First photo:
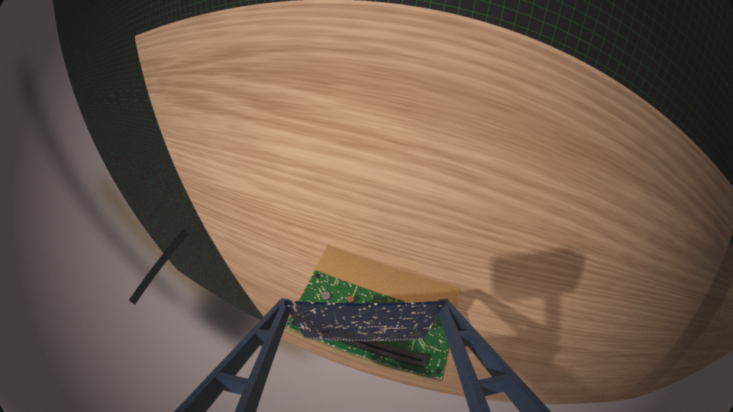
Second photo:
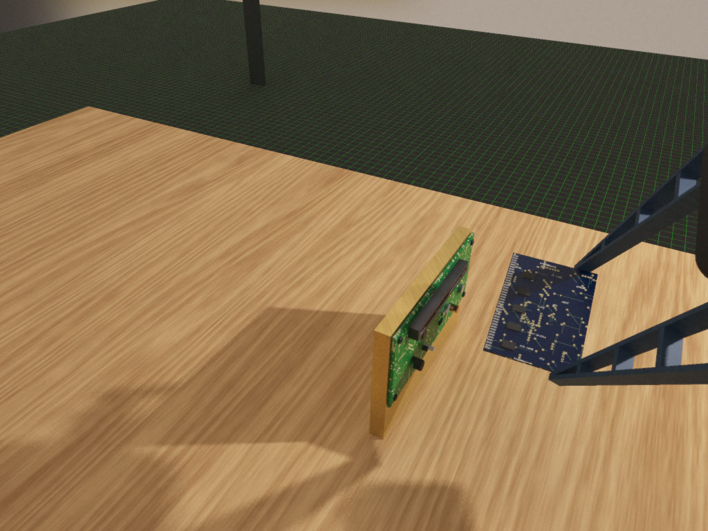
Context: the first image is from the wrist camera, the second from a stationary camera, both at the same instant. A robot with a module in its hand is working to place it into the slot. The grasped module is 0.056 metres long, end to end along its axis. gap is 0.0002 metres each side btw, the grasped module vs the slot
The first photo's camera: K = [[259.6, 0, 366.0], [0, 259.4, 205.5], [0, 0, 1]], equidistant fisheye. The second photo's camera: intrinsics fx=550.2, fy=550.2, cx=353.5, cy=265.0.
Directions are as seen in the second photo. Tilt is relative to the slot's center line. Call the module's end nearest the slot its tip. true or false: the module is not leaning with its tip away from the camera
true
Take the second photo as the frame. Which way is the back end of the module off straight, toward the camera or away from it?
Away from the camera, by 7°.
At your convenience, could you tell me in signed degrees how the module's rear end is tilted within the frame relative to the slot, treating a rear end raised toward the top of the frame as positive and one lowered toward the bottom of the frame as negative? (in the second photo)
+2°
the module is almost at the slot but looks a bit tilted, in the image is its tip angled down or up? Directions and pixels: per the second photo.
its tip is angled down.
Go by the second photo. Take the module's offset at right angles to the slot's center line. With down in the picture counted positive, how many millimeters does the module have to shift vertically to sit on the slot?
11.1 mm
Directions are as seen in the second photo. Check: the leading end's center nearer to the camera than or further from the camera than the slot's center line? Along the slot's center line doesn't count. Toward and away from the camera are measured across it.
Further
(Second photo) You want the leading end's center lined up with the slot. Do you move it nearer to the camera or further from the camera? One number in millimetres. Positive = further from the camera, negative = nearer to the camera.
-3.7
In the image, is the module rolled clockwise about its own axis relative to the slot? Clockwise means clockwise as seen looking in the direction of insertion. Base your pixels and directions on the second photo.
No
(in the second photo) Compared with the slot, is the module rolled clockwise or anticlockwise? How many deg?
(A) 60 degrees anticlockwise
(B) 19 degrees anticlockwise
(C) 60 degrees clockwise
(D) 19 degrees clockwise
B
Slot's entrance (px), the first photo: (374, 346)
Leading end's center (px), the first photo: (364, 340)
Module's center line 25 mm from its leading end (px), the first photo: (364, 327)
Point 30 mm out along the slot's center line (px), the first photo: (380, 337)
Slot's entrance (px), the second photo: (445, 298)
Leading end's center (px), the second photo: (498, 298)
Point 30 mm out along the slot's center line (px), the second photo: (488, 312)
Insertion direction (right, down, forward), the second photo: [-0.87, -0.29, 0.40]
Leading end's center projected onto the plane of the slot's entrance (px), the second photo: (451, 283)
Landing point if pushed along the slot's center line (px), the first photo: (360, 349)
